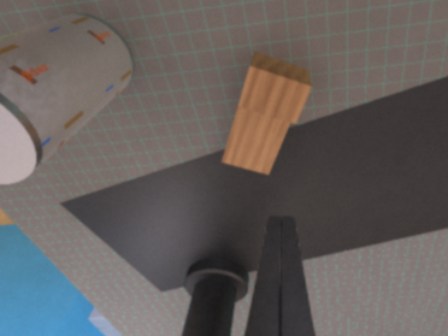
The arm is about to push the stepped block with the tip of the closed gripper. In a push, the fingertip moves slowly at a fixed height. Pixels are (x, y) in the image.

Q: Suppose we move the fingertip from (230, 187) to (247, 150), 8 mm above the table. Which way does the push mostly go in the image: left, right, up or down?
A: up

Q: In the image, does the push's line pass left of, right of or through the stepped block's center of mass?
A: Through it

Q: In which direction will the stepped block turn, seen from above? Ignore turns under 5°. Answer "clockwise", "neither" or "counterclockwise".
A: neither
